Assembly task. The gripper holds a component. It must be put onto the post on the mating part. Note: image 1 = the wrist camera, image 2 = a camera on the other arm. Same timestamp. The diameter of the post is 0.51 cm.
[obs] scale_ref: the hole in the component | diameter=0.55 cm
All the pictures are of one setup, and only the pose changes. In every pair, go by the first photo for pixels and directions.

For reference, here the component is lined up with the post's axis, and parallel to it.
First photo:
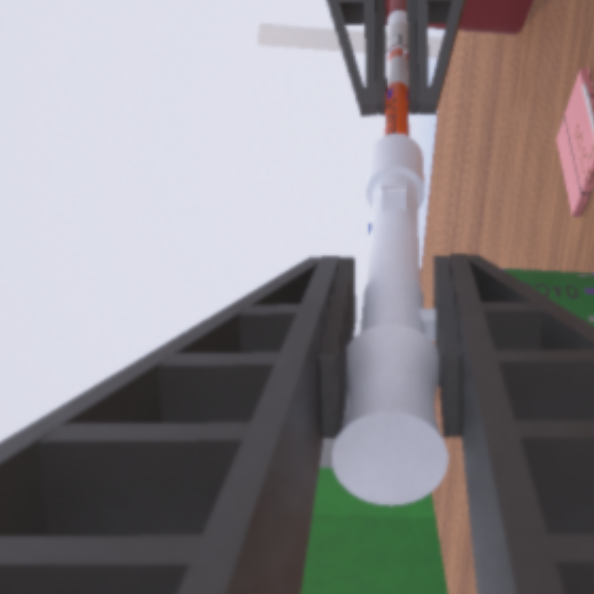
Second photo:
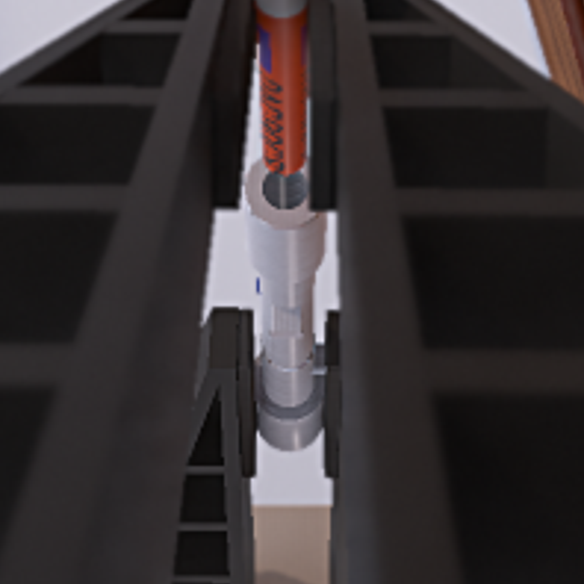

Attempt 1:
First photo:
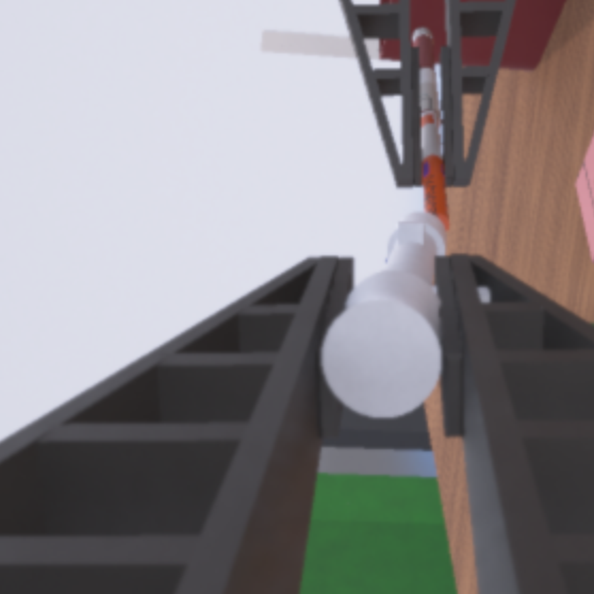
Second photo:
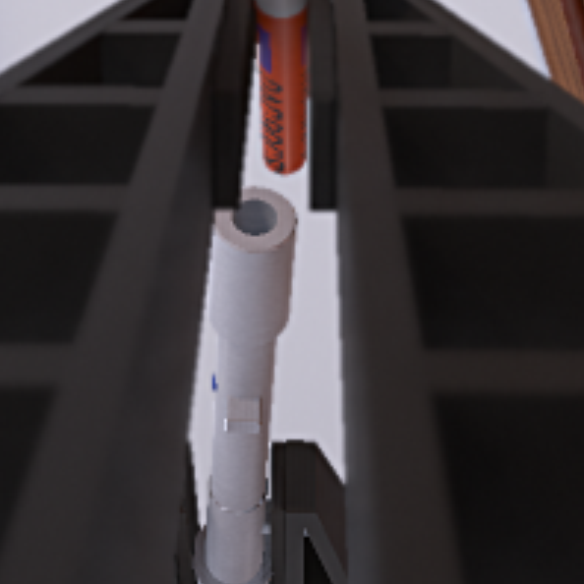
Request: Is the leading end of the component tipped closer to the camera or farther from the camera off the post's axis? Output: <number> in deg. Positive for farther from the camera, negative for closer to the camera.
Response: 19
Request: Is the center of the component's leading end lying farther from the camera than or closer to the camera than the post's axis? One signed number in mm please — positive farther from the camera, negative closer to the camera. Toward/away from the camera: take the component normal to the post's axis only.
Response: -2.9
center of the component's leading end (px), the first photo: (420, 237)
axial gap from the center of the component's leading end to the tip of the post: 10.6 mm

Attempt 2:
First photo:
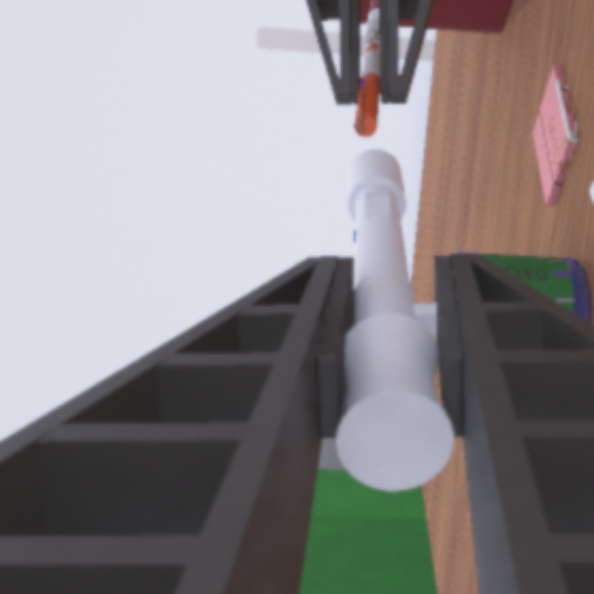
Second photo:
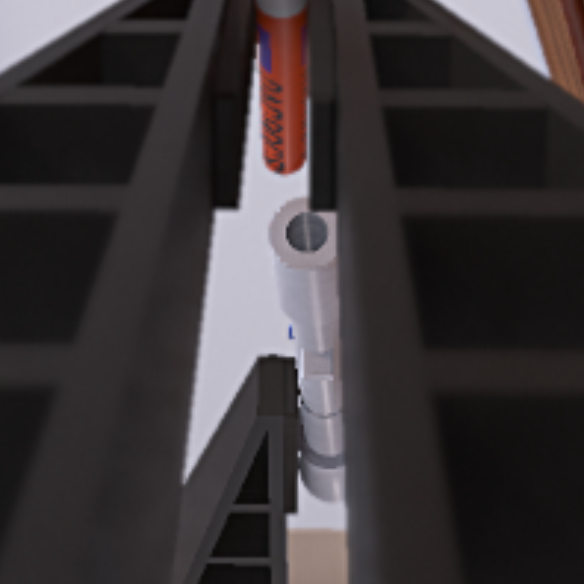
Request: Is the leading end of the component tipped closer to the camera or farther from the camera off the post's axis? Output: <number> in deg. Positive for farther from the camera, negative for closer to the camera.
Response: 4
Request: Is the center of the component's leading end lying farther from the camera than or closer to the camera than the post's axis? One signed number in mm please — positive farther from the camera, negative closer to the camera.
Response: 0.8
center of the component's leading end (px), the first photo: (374, 173)
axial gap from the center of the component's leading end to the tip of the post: 23.5 mm
